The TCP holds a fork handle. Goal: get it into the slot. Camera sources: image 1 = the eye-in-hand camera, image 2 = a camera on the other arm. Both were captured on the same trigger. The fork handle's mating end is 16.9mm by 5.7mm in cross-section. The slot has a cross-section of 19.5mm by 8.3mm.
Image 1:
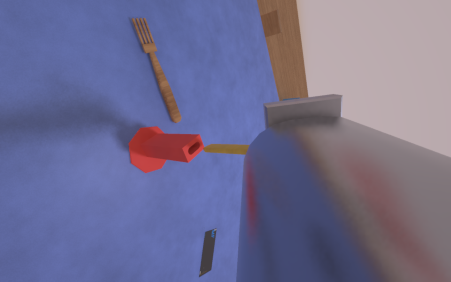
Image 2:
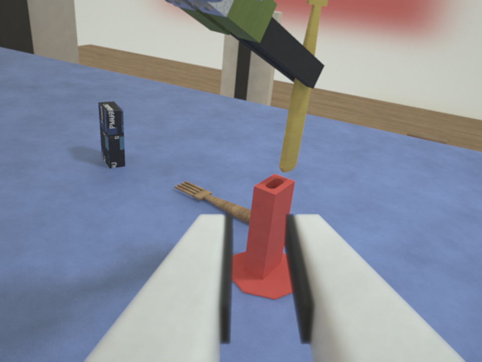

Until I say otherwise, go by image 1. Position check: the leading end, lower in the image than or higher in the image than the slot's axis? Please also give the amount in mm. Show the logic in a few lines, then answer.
Leading end at (206, 147), slot at (194, 148)
Gap along the axis ≈ 9.1 mm
Pushed straight in, it lands at (199, 147)
Its miss has a component of 1.2 px up in the image
Scale that way ≈ 0.9 px/mm
Offset = 1.2 / 0.9 = 1.3 mm
So: higher, 1.3 mm
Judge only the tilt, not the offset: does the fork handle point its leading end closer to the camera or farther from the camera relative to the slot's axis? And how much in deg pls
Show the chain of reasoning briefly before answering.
Leading end at (206, 147)
50 mm back along its center line: (246, 149)
If it were straight, that would be at (246, 150)
The difference has a component of 0.9 px farther from the camera
At about 0.5 px/mm, that's 0.9 / 0.5 = 1.8 mm
Its rear end leans asin(1.8 / 50) = 2° that way, so its leading end points closer to the camera
So: closer, 2 deg
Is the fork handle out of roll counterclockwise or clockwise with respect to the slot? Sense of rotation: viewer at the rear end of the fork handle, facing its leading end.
clockwise
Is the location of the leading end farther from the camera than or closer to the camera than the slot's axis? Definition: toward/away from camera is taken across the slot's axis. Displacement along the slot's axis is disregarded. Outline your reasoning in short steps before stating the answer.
Image 1: leading end at (206, 147), slot at (194, 148)
Image 2: leading end at (286, 170), slot at (274, 183)
Let g be the gap along the axis, d the offset away from image 1's camera, and s the offset downward in image 1
s ≈ -1.3 mm
In image 1 it looks 12.7 mm out along the axis: 0.72 g + 0.7 d = 12.7
In image 2 it looks 7.2 mm across the axis (right is positive): 0.88 d + 0.47 s = 7.2
Solving: g = 9.0 mm, d = 8.9 mm
So: farther
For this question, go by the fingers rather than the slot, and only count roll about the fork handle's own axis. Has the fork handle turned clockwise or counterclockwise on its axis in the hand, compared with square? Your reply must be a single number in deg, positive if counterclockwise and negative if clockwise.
0
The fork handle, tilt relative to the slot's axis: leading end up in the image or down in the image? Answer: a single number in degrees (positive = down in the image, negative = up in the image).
+1
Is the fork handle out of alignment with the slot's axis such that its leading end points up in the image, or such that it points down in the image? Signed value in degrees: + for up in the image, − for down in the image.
-1
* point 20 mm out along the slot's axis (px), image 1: (208, 149)
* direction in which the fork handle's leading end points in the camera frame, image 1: [-0.84, -0.01, 0.54]
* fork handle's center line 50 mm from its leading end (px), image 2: (298, 104)
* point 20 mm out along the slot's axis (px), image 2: (278, 158)
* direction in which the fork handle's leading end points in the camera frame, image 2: [-0.12, 0.90, 0.41]
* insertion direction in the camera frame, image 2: [-0.09, 0.89, 0.45]
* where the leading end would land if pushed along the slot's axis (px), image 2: (285, 181)
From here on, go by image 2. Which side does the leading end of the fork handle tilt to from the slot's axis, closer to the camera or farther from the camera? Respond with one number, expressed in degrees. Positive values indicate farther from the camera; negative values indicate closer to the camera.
-2
